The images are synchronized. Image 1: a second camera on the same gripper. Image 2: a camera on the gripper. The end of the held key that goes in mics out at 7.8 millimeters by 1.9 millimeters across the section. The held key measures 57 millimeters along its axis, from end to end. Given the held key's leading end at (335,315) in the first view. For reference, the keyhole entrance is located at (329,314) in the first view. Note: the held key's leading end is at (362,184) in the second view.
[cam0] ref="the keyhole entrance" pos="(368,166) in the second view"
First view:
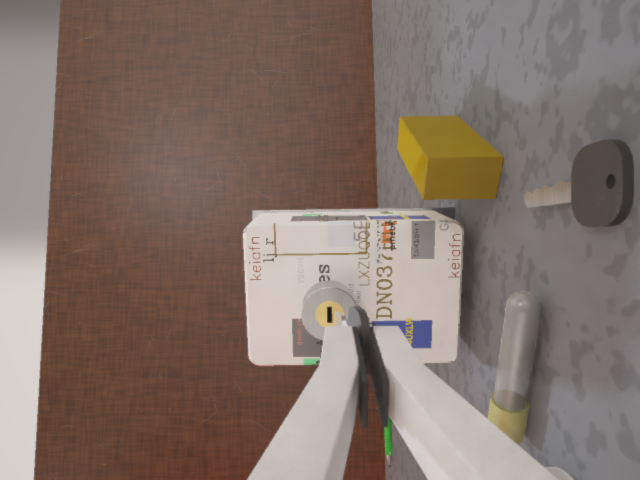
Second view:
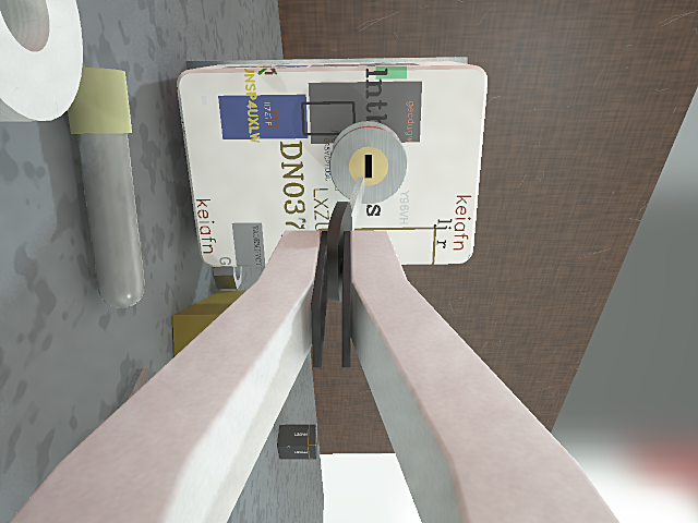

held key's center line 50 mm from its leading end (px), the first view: (362,344)
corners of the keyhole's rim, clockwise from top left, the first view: (327,306), (332,306), (332,322), (327,322)
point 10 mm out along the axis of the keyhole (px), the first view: (330,322)
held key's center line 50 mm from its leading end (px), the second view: (336,261)
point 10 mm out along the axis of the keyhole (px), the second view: (369,173)
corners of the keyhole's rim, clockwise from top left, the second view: (365,154), (372,154), (372,178), (365,178)
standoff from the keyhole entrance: 11.5 mm
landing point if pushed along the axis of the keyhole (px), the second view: (361,176)
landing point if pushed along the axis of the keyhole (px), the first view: (334,307)

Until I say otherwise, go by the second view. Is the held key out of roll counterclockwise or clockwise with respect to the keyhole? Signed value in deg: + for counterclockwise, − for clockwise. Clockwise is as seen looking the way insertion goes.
-1

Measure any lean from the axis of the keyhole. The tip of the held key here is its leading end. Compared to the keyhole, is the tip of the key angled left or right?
Right.

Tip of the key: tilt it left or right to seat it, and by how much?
Left by 9°

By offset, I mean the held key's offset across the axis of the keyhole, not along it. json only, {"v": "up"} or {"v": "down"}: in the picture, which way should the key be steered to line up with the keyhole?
{"v": "up"}

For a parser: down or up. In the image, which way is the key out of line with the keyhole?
down

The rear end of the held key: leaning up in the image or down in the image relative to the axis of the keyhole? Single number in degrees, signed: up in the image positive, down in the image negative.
-8

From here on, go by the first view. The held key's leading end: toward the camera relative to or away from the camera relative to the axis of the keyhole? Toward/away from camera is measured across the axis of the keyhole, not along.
toward

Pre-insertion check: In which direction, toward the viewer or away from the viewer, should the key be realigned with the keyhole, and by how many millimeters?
Away from the viewer, 3.4 mm
